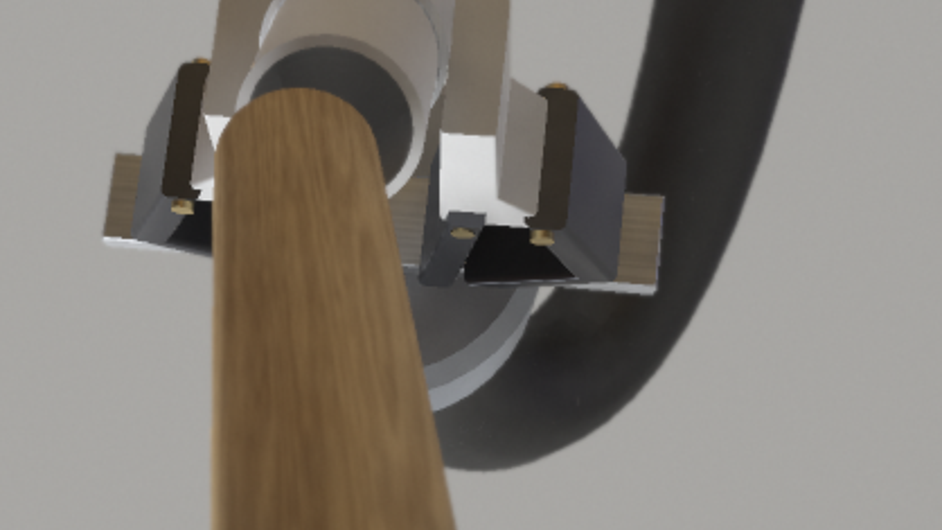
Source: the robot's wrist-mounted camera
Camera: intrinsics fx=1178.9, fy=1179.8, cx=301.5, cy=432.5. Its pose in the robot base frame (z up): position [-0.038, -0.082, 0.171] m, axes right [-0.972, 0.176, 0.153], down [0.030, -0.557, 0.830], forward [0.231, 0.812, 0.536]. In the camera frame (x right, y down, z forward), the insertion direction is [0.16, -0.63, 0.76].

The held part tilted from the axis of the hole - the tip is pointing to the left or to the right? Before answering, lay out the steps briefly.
Tip at [295, 158]
50 mm back along its center line: [317, 378]
If it were straight, that would be at [221, 366]
The difference has a component of 94.6 px to the right
At about 9.06 px/mm, that's 94.6 / 9.06 = 10.4 mm
Its back end leans asin(10.4 / 50) = 12° that way, so its tip points to the left
Answer: Left
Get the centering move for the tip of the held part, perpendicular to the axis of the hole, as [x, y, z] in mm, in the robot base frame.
[-5.0, -0.3, -3.1]
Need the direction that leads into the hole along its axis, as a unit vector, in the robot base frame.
[0.00, 1.00, -0.10]
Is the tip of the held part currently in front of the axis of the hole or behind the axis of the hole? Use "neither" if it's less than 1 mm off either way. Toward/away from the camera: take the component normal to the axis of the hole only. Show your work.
Tip at [295, 158], hole at [329, 128]
Gap along the axis ≈ 2.2 mm
Pushed straight in, it lands at [298, 151]
Its miss has a component of 32.3 px away from the viewer
Scale that way ≈ 6.41 px/mm
Offset = 32.3 / 6.41 = 5.0 mm
Answer: Behind
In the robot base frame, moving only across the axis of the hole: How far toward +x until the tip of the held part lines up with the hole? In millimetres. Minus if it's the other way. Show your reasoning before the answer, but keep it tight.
Move to the right ≈ 3.1 mm, along [-0.89, 0.04, 0.45]
Move away from the viewer ≈ -5.0 mm, along [0.45, 0.09, 0.89]
x: 3.1 × -0.89 + -5.0 × 0.45 = -5.0 mm
Answer: -5.0
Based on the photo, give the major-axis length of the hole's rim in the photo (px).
168 px
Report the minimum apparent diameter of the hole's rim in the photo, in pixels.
154 px
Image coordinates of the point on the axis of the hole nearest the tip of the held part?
[326, 135]
